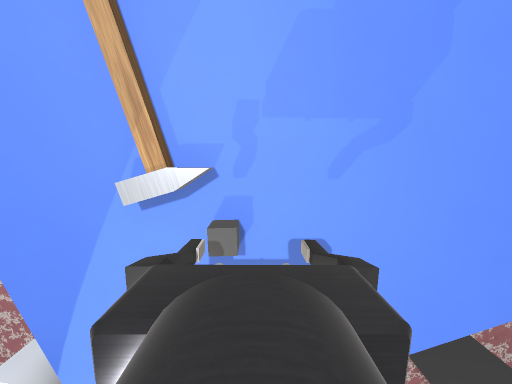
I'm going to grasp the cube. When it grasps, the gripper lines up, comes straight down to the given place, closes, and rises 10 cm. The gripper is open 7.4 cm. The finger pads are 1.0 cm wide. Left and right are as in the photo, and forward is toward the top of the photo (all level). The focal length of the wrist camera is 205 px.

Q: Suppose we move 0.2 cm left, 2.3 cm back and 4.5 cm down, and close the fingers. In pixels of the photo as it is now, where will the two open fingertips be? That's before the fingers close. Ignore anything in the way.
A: [214, 249] and [288, 249]

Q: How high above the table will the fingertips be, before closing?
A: 0.9 cm

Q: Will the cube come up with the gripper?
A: No

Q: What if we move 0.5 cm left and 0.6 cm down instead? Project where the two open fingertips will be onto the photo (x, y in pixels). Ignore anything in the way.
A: [200, 242] and [292, 242]

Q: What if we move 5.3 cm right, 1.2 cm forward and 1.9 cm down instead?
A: [272, 222] and [358, 222]

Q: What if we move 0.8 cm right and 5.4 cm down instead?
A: [225, 224] and [296, 225]
